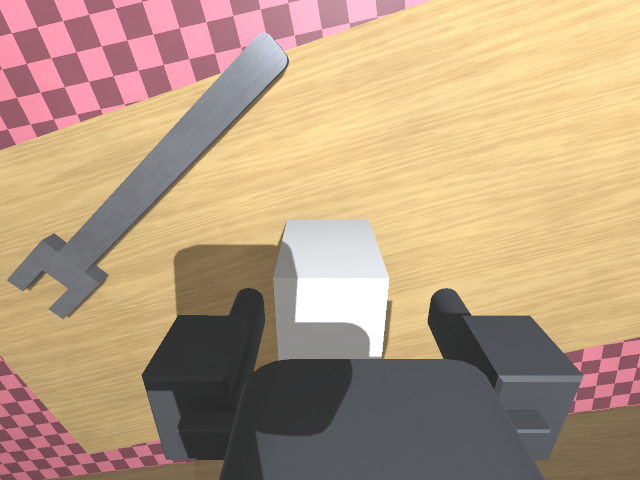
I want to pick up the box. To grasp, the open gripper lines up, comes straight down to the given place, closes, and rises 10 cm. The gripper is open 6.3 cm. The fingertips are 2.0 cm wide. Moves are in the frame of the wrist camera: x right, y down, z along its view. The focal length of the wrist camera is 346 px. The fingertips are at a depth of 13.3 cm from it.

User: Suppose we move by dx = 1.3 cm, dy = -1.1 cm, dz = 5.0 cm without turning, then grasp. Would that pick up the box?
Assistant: No
